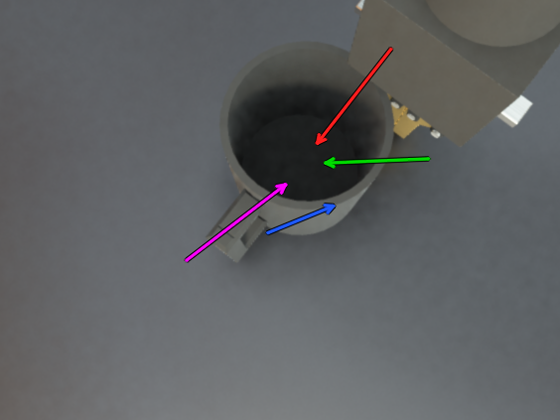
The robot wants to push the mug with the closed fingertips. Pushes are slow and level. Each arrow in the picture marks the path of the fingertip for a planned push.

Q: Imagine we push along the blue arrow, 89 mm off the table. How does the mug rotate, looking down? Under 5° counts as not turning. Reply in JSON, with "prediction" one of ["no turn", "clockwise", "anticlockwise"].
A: {"prediction": "anticlockwise"}
